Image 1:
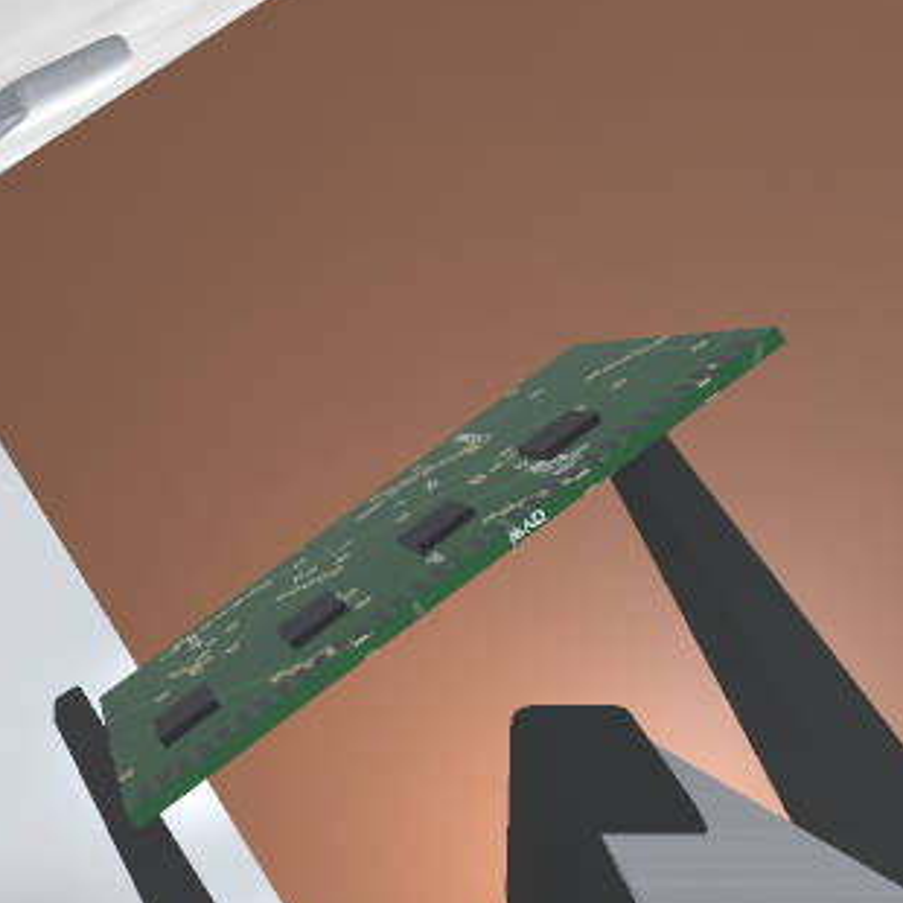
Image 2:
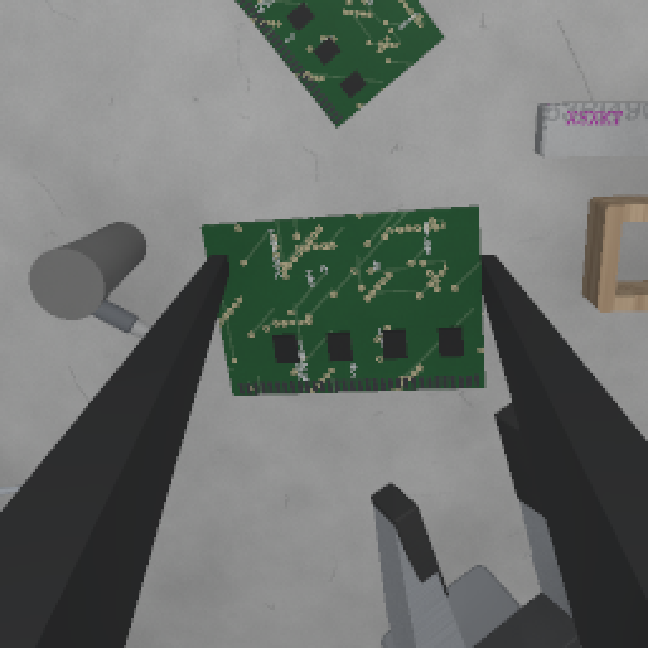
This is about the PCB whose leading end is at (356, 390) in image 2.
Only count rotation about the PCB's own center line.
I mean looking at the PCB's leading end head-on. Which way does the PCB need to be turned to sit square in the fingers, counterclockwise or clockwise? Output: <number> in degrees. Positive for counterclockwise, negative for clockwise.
-6
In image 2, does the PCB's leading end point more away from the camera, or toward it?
away
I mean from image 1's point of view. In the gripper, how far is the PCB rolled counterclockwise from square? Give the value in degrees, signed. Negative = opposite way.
6
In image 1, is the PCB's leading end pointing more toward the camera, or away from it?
toward
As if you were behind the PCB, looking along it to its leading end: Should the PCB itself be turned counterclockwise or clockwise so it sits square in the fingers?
counterclockwise
